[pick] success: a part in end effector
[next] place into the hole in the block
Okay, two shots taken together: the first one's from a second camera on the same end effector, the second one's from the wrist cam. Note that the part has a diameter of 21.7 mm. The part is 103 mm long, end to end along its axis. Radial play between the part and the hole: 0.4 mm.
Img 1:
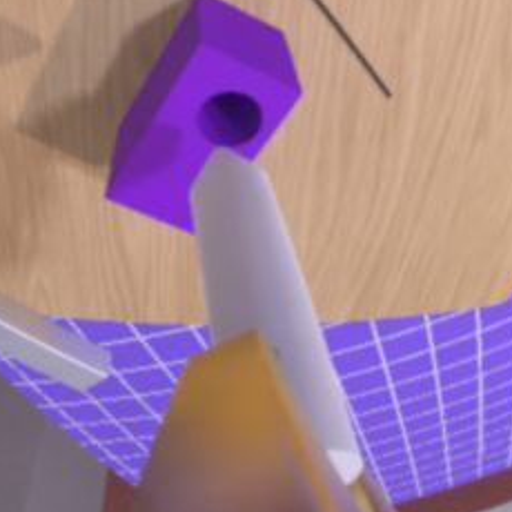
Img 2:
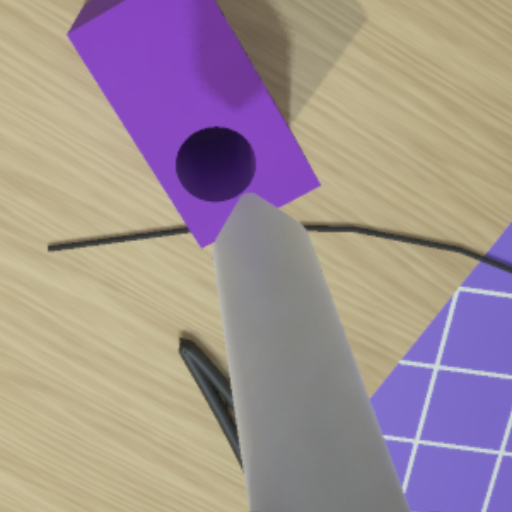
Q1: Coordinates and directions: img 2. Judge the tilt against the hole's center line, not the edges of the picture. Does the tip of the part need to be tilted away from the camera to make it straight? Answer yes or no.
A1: yes

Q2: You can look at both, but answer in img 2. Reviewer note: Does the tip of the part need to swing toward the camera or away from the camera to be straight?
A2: The tip needs to swing 7.3° away from the camera.

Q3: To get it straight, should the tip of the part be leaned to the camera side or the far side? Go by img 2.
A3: Lean it 7.3° to the far side.

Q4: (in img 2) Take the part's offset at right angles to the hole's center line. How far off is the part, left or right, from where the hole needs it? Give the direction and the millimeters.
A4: 6.1 mm right

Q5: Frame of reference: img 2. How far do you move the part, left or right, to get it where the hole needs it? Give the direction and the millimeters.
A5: 6.1 mm left
